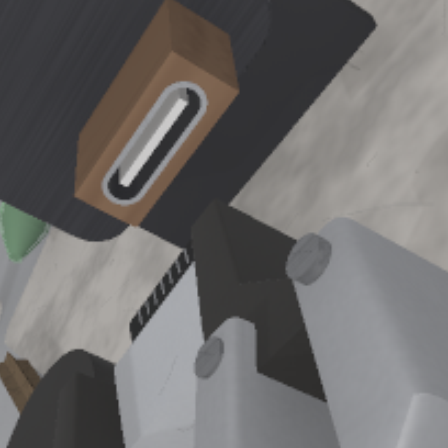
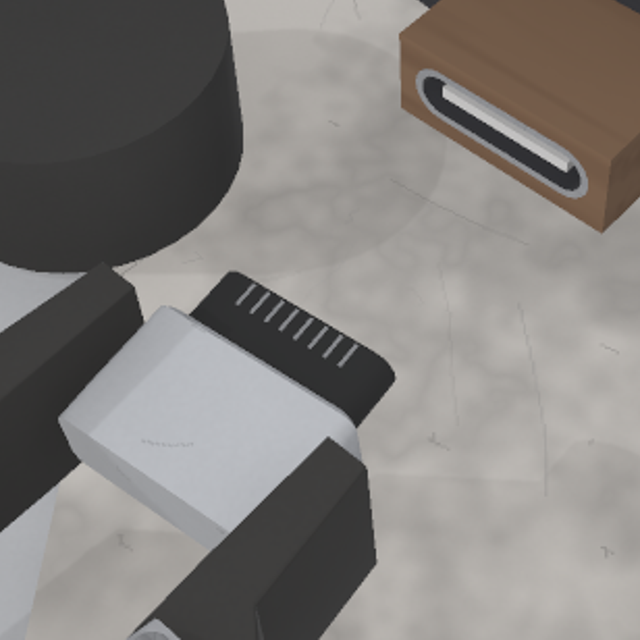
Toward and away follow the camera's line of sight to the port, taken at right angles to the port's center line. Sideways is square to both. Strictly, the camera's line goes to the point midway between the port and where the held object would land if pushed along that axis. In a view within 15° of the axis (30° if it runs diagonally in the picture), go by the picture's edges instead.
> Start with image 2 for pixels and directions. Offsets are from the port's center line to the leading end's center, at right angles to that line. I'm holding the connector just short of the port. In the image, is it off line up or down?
down
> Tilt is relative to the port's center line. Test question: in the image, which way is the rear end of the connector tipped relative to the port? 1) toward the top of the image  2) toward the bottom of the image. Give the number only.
2
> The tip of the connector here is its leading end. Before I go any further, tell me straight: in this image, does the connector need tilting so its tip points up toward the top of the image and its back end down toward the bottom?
No
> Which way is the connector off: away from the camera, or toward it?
away
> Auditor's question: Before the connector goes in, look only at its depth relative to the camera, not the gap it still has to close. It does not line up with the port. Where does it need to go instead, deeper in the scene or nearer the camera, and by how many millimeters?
Nearer the camera, 4.1 mm
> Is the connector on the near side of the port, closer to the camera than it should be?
No
